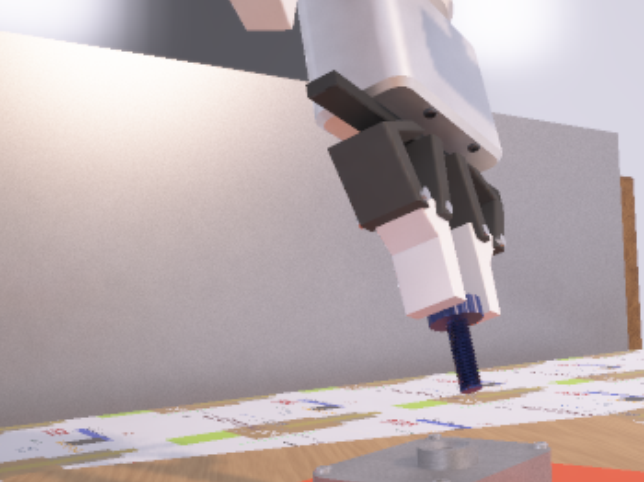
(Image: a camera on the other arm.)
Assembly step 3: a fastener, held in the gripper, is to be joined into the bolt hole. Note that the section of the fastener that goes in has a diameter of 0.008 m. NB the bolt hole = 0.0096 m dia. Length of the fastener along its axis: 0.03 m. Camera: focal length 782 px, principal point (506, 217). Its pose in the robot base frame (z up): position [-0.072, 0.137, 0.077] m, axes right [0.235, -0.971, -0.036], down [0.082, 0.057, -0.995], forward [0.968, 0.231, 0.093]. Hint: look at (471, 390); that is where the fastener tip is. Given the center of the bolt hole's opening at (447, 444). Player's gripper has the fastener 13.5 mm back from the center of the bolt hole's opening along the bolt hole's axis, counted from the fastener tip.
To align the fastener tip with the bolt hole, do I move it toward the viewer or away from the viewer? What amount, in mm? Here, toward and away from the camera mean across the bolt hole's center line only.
Hard to tell from this view: probably between 26.0 mm toward and 14.0 mm toward. A closer look or another angle would help.
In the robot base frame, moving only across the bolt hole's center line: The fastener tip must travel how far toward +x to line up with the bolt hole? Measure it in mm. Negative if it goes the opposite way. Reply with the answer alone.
-19.7
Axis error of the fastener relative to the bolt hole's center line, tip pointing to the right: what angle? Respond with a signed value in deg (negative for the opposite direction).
10
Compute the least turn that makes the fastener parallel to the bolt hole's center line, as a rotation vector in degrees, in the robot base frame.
[16, -15, 0]
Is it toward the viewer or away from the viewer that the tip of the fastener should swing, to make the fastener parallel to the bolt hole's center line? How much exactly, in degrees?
Away, 19°
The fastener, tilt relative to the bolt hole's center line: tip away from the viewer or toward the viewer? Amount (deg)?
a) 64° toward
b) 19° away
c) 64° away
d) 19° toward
d
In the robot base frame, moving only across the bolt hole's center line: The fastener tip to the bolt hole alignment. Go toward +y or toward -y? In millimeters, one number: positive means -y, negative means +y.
-2.4
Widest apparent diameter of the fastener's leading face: 23 px
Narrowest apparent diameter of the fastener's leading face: 5 px
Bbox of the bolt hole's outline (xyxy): [431, 441, 463, 447]
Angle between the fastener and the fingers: 0°
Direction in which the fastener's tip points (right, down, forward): [0.23, 0.89, -0.40]
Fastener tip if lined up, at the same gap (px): (446, 399)
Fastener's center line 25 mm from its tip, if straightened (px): (469, 314)
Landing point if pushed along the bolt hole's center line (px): (472, 432)
